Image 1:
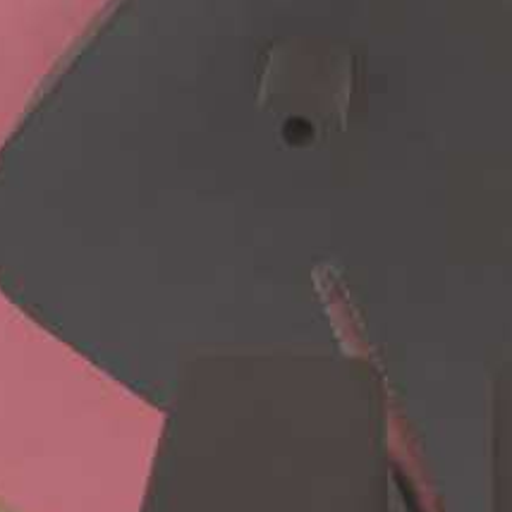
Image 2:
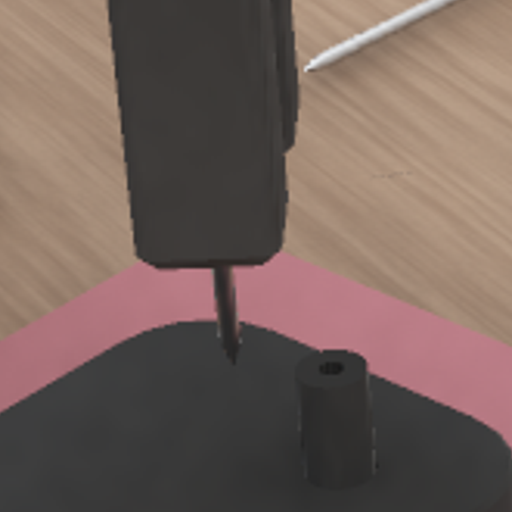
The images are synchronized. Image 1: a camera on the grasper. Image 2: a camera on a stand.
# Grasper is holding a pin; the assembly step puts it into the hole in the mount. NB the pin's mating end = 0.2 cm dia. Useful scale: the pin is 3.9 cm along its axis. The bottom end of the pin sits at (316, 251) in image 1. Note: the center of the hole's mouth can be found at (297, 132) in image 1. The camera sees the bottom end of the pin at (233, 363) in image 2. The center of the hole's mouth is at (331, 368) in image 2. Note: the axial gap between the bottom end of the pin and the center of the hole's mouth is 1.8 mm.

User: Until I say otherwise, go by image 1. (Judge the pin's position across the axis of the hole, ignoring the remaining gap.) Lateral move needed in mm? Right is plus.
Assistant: -3 mm
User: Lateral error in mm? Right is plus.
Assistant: 3 mm
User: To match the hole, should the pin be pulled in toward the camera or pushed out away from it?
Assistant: Pulled in
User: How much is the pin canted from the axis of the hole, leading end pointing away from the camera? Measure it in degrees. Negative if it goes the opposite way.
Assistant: 4.0
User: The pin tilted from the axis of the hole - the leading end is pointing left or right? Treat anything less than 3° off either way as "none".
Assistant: Left
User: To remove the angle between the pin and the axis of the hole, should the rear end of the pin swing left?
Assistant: Yes
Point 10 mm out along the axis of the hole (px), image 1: (285, 196)
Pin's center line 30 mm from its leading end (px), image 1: (423, 504)
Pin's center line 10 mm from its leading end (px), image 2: (224, 290)
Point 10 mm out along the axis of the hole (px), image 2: (323, 277)
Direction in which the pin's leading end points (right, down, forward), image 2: [0.05, 0.70, 0.71]
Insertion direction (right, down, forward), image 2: [0.06, 0.87, 0.49]
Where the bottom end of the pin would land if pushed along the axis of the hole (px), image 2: (235, 379)
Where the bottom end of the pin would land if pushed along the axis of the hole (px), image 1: (318, 239)
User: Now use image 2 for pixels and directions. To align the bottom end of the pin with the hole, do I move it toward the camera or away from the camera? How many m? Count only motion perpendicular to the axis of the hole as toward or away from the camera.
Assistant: 0.000 m
